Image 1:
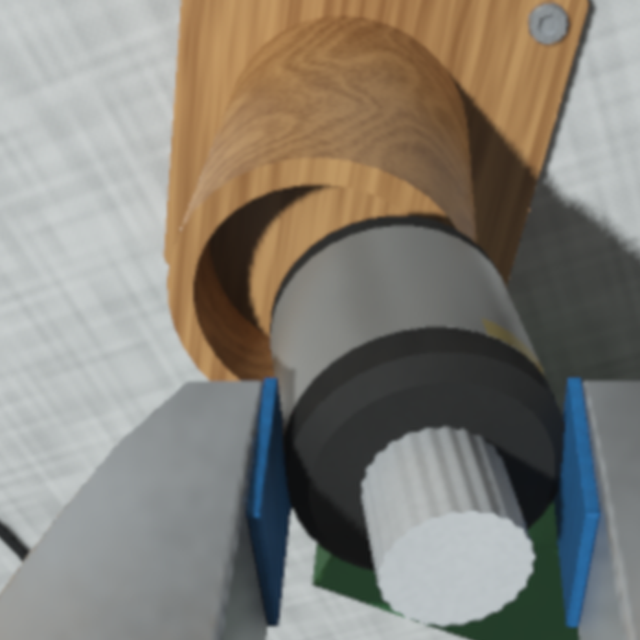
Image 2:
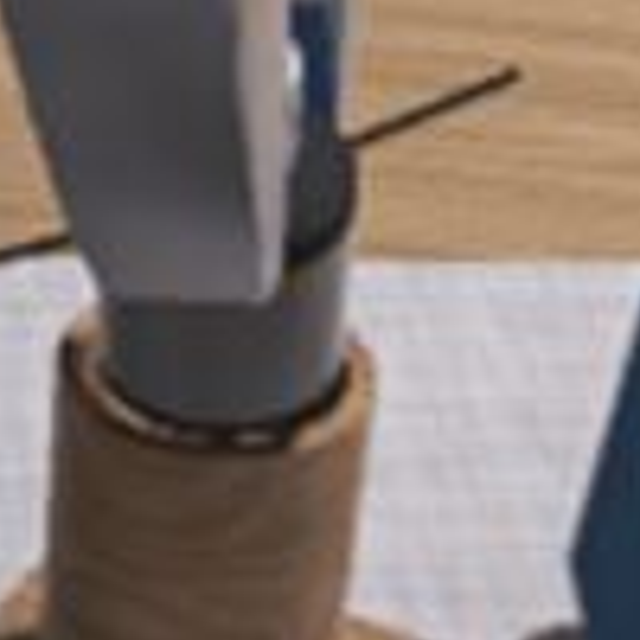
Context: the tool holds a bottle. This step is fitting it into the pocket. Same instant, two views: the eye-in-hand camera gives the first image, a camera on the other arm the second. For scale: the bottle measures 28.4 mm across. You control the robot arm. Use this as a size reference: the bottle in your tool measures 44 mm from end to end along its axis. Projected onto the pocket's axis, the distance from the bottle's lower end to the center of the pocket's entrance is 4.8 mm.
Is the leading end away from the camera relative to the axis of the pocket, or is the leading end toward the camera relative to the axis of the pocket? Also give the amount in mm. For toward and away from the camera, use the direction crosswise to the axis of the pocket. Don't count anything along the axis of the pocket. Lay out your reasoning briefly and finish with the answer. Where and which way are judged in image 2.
Image 2: leading end at (216, 368), pocket at (215, 365)
Image 1: leading end at (387, 315), pocket at (324, 305)
Let g be the gap along the axis, d the offset away from image 2's camera, and s the offset to the right in image 2
s ≈ 0.1 mm
In image 2 it looks -0.4 mm out along the axis: 0.84 g + 0.55 d = -0.4
In image 1 it looks 7.6 mm across the axis (right is positive): -0.94 d - 0.34 s = 7.6
Solving: g = 4.8 mm, d = -8.1 mm
Answer: Toward, 8.1 mm
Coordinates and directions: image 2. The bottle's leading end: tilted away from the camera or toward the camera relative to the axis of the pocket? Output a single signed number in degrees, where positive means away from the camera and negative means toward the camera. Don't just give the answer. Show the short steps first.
If it were straight, the bottle would be seen about 57° from end-on
It's seen about 47° from end-on
Its tail end leans 57 - 47 = 10° toward the camera, so its leading end points away from the camera
Answer: 10
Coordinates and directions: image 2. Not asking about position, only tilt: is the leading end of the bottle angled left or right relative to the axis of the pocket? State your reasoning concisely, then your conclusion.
Leading end at (216, 368)
10 mm back along its center line: (220, 304)
If it were straight, that would be at (223, 296)
The difference has a component of 2.7 px left
At about 8.77 px/mm, that's 2.7 / 8.77 = 0.3 mm
Its tail end leans asin(0.3 / 10) = 2° that way, so its leading end points right
Answer: Right
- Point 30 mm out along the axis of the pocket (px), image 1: (304, 455)
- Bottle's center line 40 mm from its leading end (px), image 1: (448, 540)
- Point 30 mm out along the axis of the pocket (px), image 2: (238, 146)
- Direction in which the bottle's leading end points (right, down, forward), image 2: [0.05, 0.71, 0.70]
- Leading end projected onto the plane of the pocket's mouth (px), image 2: (213, 402)
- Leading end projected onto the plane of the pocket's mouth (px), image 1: (388, 295)
